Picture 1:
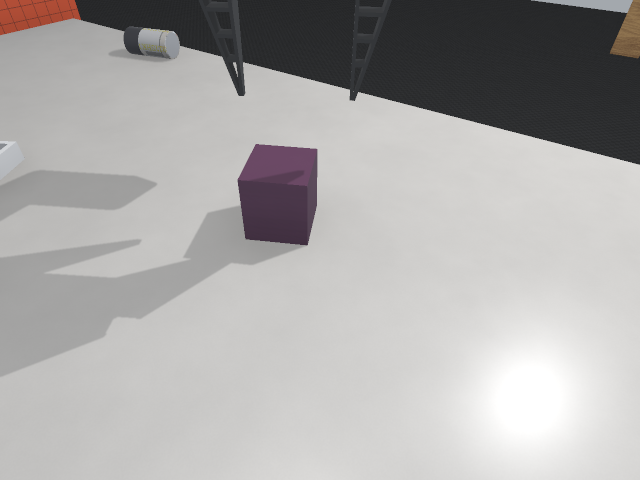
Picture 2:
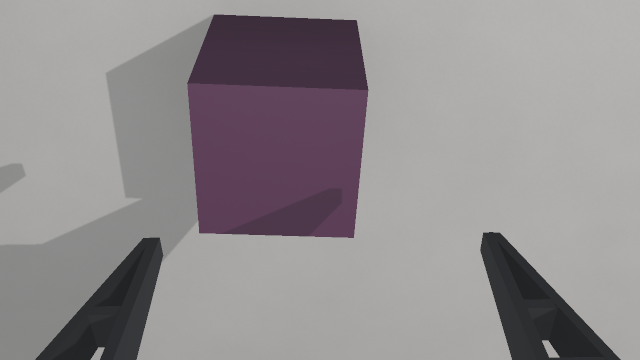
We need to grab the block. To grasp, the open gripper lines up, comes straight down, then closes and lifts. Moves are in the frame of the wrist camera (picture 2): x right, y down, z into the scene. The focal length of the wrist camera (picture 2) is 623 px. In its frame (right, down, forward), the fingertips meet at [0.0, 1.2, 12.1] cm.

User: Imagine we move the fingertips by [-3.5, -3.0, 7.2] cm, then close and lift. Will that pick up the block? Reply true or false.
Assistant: false
